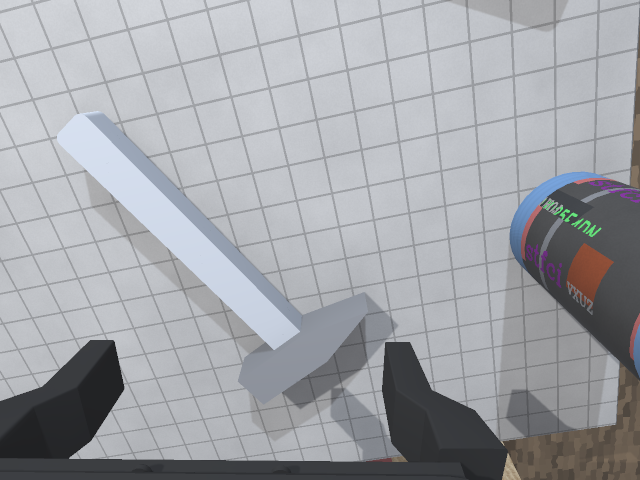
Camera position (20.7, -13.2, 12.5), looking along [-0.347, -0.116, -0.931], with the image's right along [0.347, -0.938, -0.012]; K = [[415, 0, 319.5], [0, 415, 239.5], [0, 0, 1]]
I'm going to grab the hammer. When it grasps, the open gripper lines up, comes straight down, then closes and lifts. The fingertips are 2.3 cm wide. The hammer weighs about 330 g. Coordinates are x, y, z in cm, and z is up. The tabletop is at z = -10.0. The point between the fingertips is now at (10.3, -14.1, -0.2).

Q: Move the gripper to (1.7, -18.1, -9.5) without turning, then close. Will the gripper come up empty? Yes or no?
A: Yes

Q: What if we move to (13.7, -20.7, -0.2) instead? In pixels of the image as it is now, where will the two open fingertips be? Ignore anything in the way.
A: (316, 345) and (588, 347)

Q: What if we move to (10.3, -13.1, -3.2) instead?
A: (127, 315) and (352, 316)
